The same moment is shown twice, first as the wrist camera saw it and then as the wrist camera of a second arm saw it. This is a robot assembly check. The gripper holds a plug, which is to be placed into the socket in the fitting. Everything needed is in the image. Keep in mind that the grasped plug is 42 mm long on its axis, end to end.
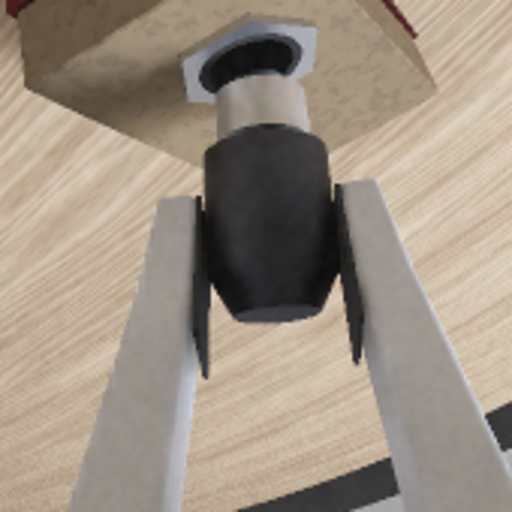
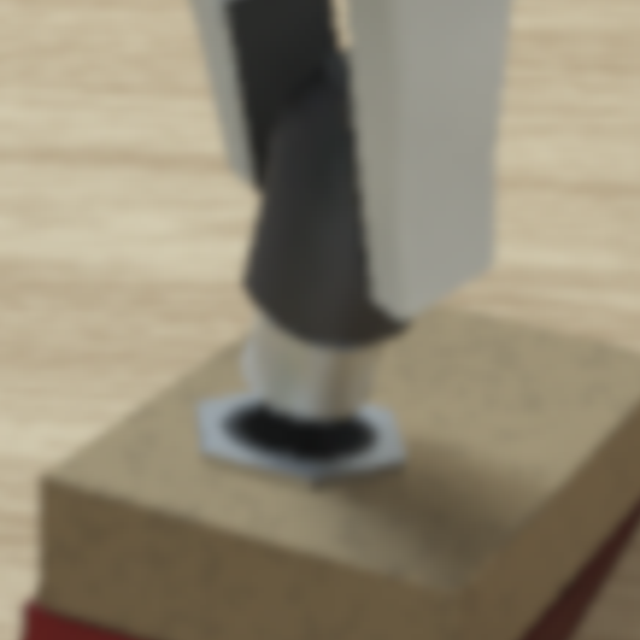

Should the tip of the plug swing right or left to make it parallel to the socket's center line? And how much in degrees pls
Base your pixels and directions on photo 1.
12° left
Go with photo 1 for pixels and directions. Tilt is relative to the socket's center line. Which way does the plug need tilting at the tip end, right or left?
Left
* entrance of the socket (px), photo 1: x=251, y=66
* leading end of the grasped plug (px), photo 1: x=259, y=86
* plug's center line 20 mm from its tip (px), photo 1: x=267, y=189
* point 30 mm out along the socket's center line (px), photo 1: x=301, y=214
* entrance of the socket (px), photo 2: x=300, y=430
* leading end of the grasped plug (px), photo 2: x=302, y=396
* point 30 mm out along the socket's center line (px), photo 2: x=322, y=190
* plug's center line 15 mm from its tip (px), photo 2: x=330, y=289
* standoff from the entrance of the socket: 4.4 mm
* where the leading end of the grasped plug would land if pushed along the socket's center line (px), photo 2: x=299, y=429
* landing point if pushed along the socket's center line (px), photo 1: x=252, y=66
